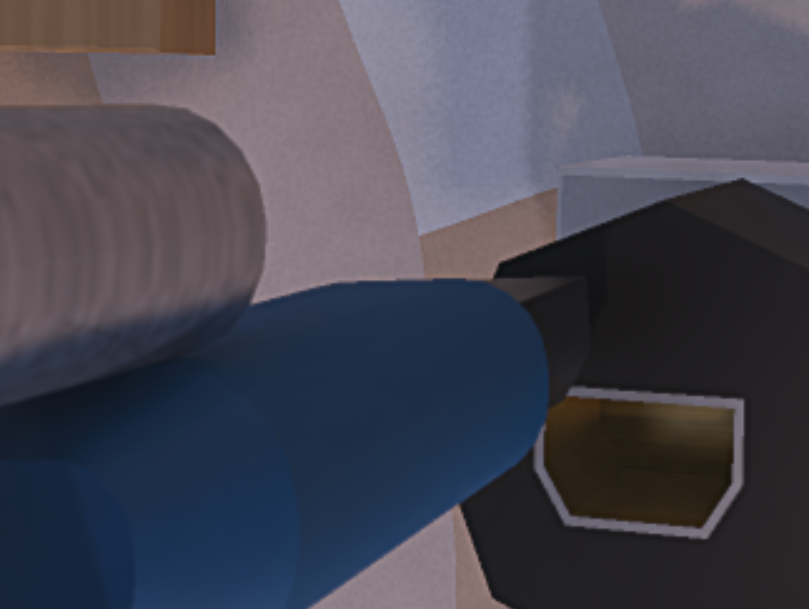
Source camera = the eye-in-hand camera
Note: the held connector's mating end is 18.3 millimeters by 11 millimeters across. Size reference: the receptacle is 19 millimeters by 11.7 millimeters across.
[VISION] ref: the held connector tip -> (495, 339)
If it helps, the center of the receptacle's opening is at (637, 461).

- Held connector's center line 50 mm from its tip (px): (76, 526)
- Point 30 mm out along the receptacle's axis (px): (504, 581)
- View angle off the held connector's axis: 27°
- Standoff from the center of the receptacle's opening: 8 mm
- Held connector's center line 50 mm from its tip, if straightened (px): (76, 526)
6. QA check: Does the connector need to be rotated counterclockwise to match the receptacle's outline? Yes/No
No
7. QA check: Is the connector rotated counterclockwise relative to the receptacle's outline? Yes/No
Yes
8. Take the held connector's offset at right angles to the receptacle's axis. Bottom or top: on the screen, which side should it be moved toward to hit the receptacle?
bottom
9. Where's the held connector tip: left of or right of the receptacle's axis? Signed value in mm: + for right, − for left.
-11
